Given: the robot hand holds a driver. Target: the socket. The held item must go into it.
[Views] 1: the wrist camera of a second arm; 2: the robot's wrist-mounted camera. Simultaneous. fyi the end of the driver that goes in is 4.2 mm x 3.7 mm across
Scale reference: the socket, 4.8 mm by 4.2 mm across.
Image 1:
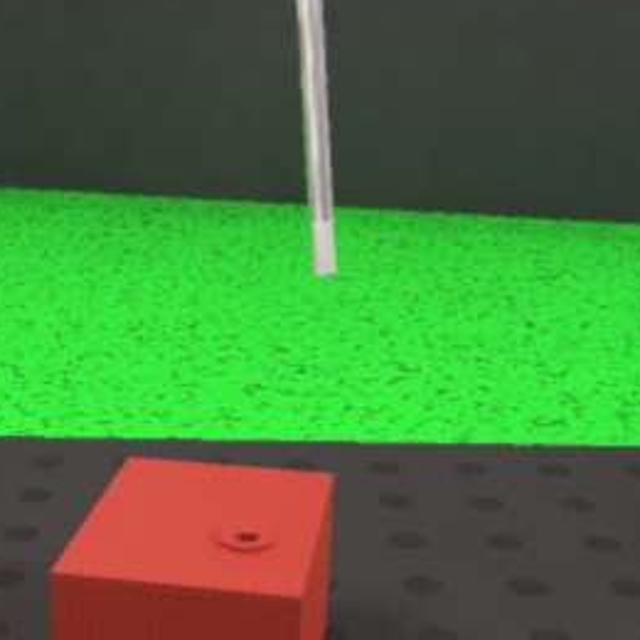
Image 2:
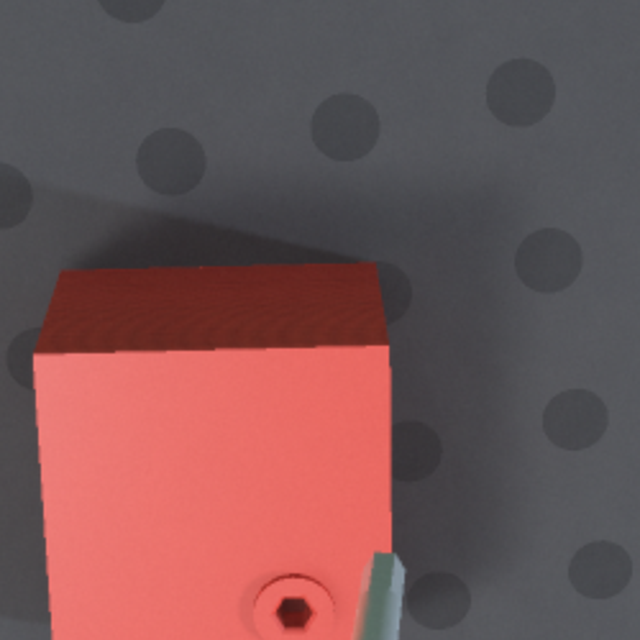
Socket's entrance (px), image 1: (246, 535)
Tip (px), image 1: (324, 274)
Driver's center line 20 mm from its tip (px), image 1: (318, 163)
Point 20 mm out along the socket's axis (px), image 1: (248, 429)
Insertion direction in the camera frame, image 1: [-0.01, 0.93, 0.36]
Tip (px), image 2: (384, 568)
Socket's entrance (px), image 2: (294, 614)
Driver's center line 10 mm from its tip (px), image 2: (379, 607)
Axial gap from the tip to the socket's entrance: 42 mm
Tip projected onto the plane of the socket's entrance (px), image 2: (366, 420)
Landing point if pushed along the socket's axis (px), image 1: (314, 484)

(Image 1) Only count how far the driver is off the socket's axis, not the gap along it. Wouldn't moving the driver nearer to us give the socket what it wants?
Yes

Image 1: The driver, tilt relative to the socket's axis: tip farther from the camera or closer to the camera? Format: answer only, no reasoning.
Closer

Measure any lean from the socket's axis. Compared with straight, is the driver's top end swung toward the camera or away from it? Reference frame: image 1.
The top end is swung away from the camera.

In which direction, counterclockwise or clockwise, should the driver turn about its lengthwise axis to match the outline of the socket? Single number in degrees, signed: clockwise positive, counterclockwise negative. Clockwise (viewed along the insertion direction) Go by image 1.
-2

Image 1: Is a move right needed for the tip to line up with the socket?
No

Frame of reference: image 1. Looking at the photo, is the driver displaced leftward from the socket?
No

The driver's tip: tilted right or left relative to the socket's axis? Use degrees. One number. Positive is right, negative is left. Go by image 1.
6

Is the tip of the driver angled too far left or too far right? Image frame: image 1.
Too far right
